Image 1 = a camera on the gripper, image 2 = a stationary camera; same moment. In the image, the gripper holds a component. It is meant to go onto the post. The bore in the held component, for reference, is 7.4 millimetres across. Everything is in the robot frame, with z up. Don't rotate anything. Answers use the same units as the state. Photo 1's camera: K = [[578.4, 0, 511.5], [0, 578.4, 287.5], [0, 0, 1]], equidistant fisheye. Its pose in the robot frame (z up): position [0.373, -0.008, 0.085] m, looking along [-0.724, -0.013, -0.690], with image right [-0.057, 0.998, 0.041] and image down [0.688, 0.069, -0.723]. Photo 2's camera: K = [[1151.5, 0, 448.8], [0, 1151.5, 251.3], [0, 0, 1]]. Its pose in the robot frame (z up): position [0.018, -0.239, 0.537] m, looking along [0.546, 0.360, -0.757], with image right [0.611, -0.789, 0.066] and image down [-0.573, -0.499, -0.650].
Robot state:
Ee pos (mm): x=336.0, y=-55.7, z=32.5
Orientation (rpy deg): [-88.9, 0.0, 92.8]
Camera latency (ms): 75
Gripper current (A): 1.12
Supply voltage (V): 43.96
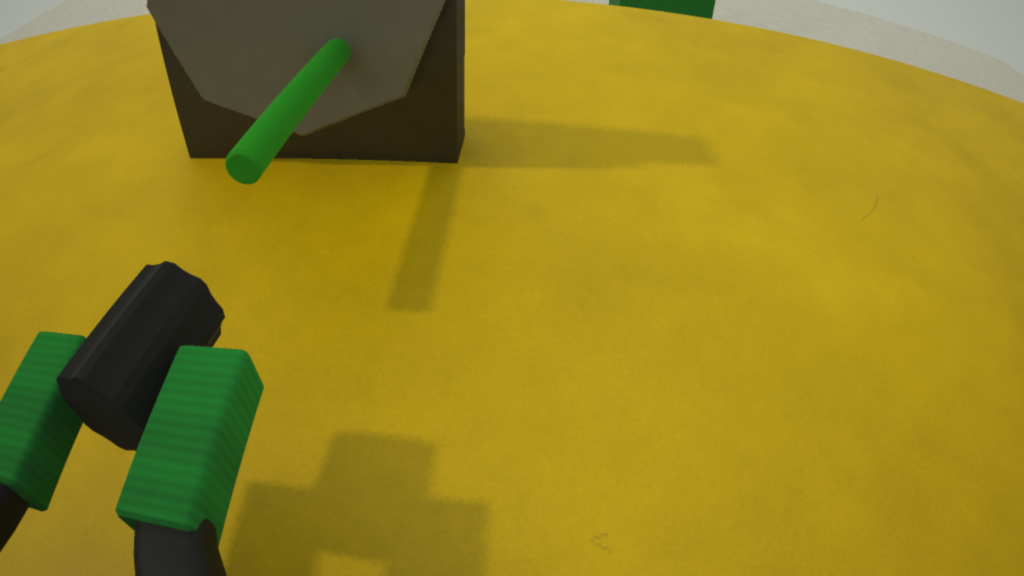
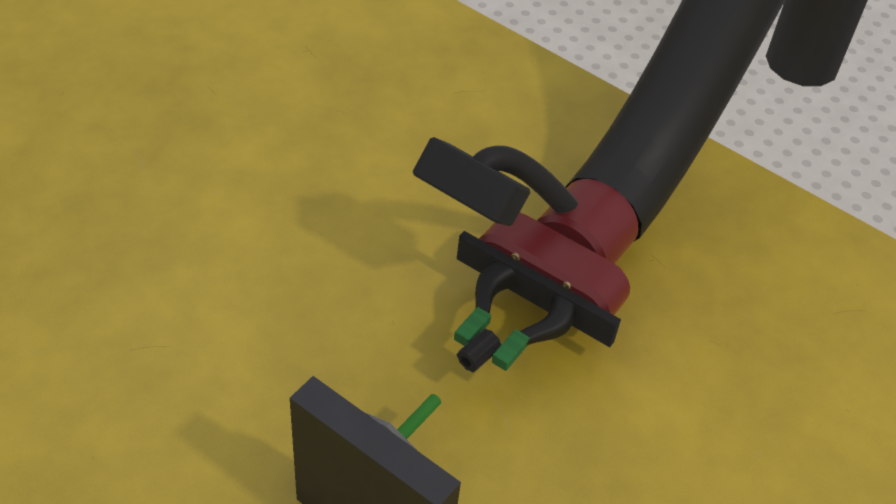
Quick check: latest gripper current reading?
1.12 A
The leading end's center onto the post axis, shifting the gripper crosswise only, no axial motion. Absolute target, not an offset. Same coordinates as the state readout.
x=336.0, y=-58.7, z=34.7
